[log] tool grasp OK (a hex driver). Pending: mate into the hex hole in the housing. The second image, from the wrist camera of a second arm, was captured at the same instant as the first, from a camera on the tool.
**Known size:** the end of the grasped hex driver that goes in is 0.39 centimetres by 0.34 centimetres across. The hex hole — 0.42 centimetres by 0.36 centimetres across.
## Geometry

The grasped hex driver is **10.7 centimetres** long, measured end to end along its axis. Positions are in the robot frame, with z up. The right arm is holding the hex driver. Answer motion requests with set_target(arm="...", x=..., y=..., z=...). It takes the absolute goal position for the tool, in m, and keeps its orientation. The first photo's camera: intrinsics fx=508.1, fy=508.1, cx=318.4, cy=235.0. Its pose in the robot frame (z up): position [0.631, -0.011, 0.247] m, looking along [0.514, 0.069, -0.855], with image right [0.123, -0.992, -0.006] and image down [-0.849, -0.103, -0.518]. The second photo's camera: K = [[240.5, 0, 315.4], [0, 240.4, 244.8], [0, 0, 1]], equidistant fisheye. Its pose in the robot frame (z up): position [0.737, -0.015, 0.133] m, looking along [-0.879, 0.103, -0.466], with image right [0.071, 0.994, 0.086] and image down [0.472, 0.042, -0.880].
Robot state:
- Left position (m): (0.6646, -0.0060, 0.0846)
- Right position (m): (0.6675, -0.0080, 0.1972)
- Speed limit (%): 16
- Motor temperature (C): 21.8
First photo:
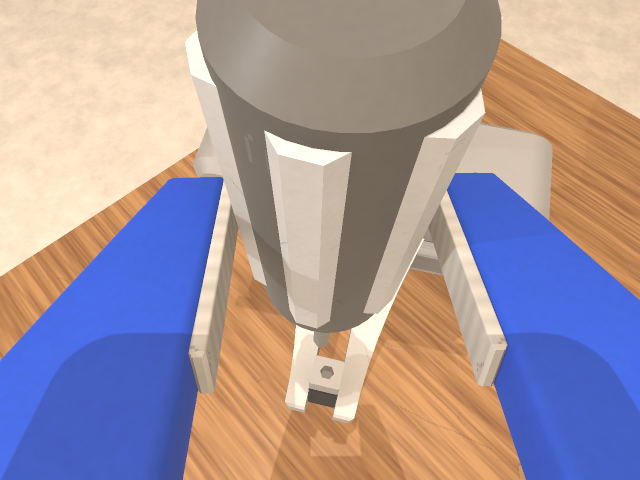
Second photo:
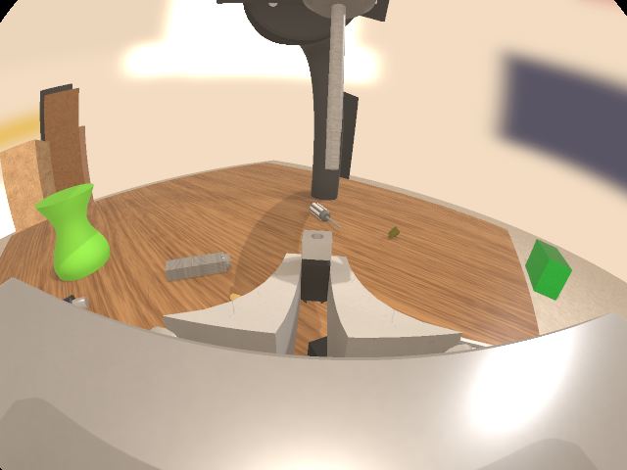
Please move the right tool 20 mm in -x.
set_target(arm="right", x=0.6475, y=-0.0080, z=0.1972)
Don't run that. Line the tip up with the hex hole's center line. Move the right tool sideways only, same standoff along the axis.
set_target(arm="right", x=0.6658, y=-0.0107, z=0.1971)
